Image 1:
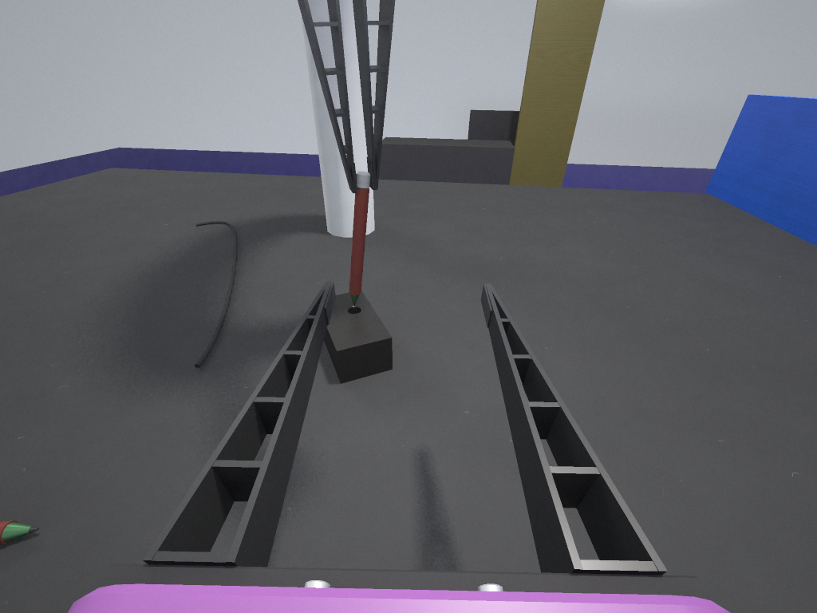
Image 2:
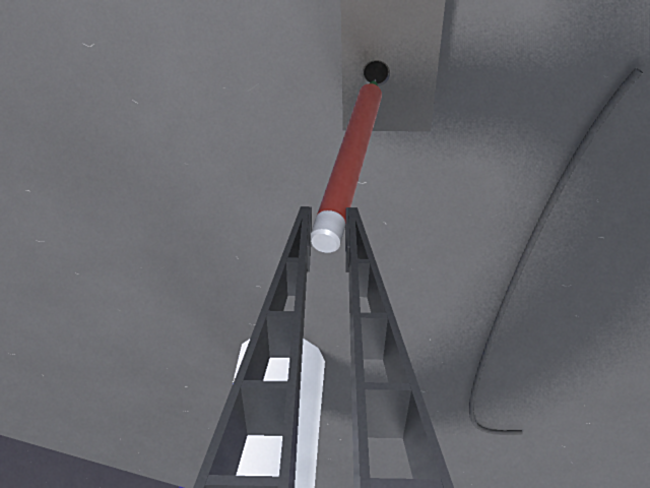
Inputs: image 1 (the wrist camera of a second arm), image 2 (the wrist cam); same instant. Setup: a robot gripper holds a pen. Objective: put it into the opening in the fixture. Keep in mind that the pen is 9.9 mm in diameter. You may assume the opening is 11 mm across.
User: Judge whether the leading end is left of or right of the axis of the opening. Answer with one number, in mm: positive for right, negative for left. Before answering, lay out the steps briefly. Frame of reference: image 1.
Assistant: Leading end at (354,305), opening at (354,309)
Gap along the axis ≈ 2.4 mm
Pushed straight in, it lands at (354,308)
Its miss has a component of 0.1 px left
Scale that way ≈ 1.2 px/mm
Offset = 0.1 / 1.2 = 0.1 mm
Answer: -0.1
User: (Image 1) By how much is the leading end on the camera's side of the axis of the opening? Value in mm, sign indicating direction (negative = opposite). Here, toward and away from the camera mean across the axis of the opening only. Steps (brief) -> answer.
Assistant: Image 1: leading end at (354,305), opening at (354,309)
Image 2: leading end at (374,80), opening at (375,73)
Let g be the gap along the axis, d the offset away from image 1's camera, and s the offset to the right in image 1
s ≈ -0.1 mm
In image 1 it looks 3.2 mm out along the axis: 0.84 g + 0.54 d = 3.2
In image 2 it looks 3.0 mm out along the axis: 0.44 g + 0.87 d - 0.22 s = 3.0
Solving: g = 2.4 mm, d = 2.2 mm
Answer: -2.2
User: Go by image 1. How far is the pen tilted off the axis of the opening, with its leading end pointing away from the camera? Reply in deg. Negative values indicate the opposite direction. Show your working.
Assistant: Leading end at (354,305)
50 mm back along its center line: (358,249)
If it were straight, that would be at (349,250)
The difference has a component of 0.9 px farther from the camera
At about 0.52 px/mm, that's 0.9 / 0.52 = 1.7 mm
Its back end leans asin(1.7 / 50) = 2° that way, so its leading end points closer to the camera
Answer: -2
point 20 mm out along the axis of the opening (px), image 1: (352,288)
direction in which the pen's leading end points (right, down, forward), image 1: [-0.13, 0.87, 0.48]
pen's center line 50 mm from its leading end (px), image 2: (355,141)
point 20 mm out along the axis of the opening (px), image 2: (375,95)
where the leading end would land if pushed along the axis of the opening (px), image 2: (374,78)
